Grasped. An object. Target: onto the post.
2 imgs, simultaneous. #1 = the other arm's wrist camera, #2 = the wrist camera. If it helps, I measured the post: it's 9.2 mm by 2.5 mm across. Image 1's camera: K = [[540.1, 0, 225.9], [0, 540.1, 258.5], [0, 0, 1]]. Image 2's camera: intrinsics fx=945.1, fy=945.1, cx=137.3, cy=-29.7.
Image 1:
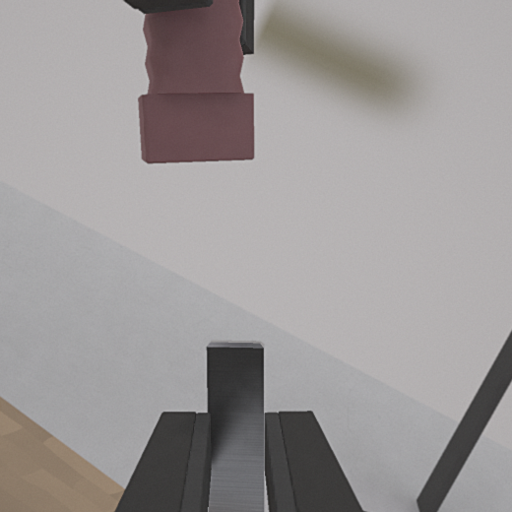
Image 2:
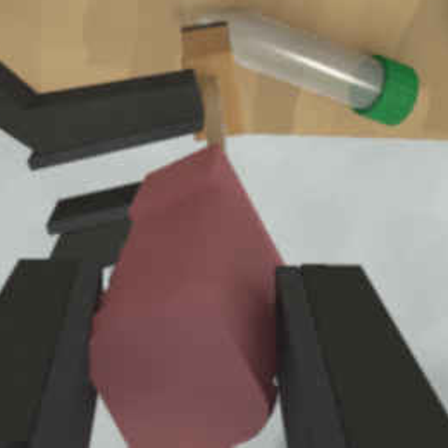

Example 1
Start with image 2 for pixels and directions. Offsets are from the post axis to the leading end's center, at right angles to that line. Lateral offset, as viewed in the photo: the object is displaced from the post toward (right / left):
Left
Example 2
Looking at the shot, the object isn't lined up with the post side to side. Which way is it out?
Left
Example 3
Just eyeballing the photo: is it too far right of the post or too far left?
It's too far left.
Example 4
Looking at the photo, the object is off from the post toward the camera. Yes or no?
Yes
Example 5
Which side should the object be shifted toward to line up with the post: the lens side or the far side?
the far side
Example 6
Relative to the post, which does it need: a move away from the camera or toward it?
away
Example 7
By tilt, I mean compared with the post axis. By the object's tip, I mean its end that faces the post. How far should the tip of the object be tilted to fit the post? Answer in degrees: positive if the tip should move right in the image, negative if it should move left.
-7°
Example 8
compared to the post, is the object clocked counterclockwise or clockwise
counterclockwise
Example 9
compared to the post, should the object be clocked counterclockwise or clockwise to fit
clockwise
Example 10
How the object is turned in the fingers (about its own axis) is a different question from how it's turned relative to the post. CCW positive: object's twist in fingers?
+28°
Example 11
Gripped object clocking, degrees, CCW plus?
+28°
